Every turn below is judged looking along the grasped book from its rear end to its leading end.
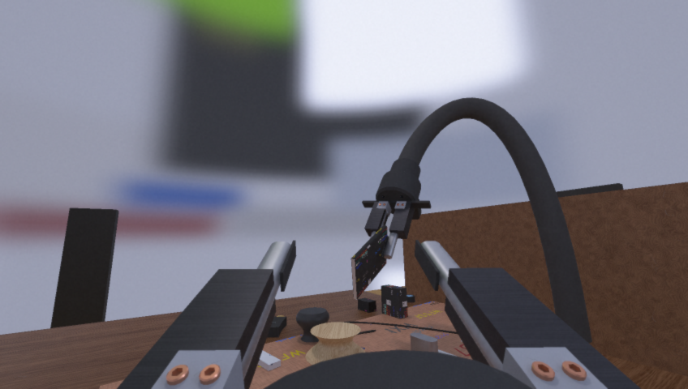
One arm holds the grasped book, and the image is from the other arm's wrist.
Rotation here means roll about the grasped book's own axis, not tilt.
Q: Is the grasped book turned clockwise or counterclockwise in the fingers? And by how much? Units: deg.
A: Counterclockwise, 13 degrees

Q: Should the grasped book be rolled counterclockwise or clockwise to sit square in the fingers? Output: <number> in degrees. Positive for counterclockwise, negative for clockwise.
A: -13
